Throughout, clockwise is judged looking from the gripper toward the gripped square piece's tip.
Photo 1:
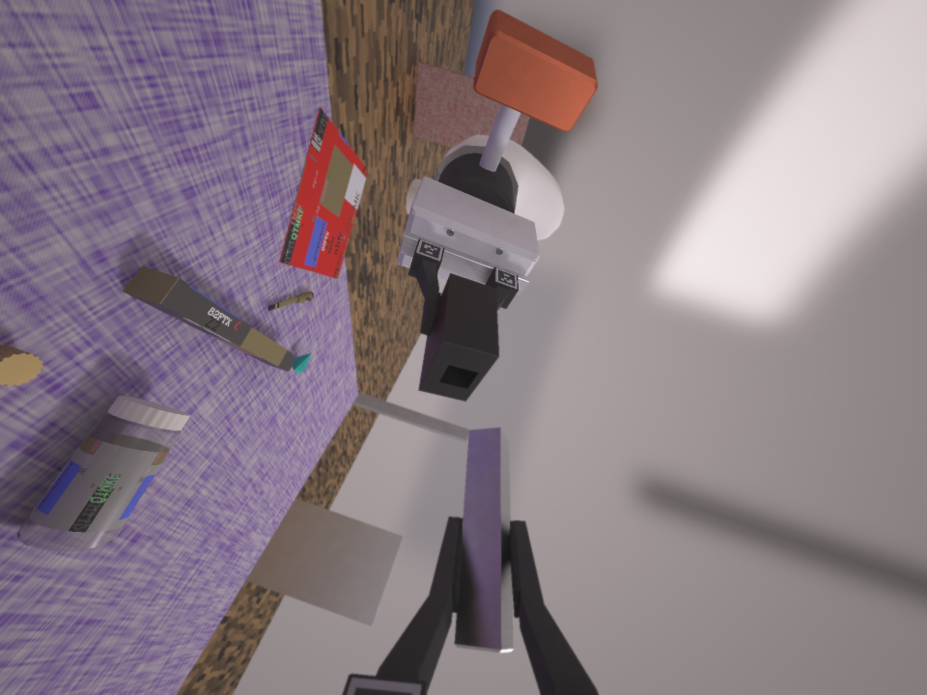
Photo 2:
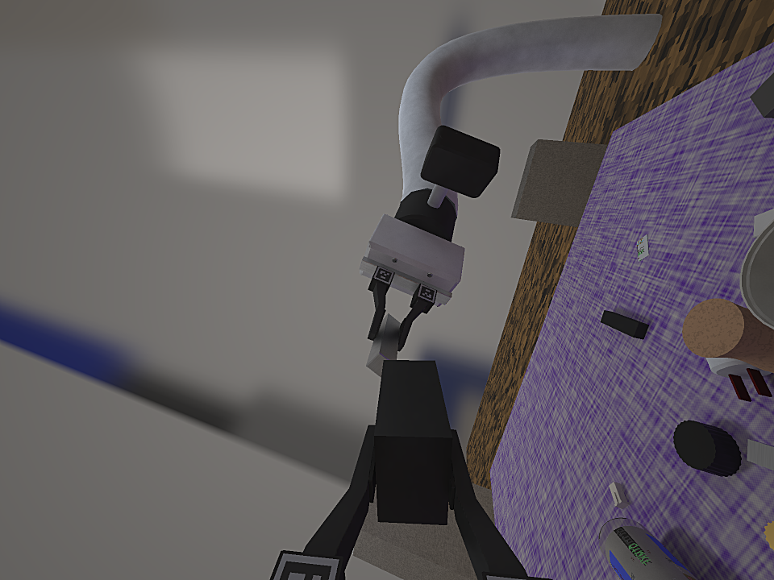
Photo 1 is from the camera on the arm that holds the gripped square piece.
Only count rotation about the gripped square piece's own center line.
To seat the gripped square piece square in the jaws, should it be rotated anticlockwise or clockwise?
Clockwise

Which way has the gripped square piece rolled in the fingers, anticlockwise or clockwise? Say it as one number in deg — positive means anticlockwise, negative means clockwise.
17.4

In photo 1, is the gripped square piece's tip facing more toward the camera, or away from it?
Away
